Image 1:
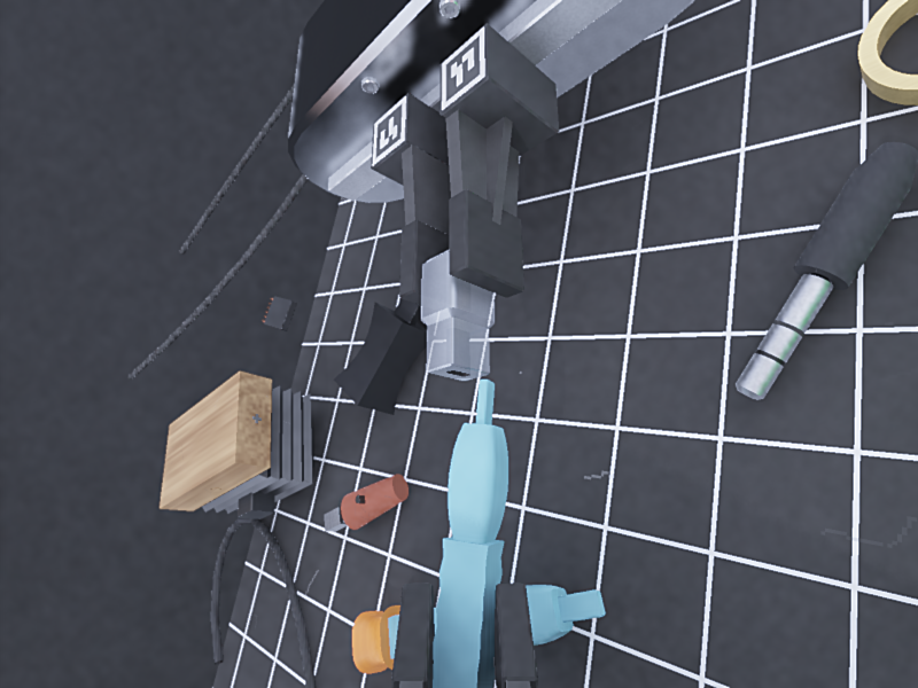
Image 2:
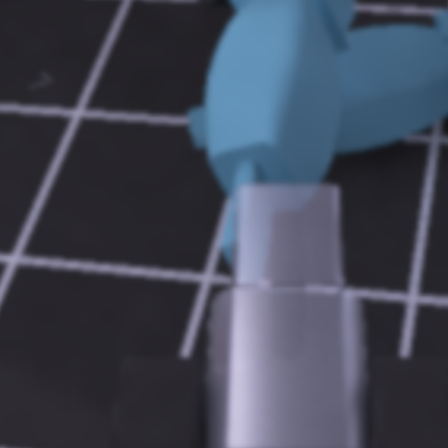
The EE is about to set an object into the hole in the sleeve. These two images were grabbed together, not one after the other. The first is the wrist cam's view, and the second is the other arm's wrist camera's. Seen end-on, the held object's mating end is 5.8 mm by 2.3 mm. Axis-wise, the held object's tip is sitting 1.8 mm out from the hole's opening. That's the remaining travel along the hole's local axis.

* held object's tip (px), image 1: (487, 381)
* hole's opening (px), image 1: (458, 373)
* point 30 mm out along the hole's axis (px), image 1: (458, 503)
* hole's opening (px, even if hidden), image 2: (287, 236)
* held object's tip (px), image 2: (241, 264)
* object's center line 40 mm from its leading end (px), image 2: (294, 2)
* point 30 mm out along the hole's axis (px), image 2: (287, 28)
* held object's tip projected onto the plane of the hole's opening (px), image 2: (240, 280)
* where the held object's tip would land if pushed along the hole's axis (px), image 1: (487, 374)
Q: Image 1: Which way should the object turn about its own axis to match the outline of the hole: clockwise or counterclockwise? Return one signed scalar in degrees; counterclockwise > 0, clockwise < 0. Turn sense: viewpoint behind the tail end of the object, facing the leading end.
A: +24
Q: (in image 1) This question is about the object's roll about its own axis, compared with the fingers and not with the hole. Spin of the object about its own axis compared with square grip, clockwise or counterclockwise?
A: counterclockwise
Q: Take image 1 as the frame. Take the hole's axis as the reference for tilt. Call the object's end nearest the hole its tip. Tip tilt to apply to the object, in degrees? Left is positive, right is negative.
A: +6°
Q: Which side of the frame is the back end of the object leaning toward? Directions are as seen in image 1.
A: Left
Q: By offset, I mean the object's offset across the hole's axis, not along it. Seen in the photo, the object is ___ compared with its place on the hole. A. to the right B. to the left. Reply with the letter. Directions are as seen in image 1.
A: A
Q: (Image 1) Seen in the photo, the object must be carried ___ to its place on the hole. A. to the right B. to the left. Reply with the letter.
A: B
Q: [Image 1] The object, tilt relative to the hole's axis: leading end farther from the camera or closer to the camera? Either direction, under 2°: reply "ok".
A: closer
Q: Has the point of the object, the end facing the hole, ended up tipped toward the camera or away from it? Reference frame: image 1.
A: Toward the camera
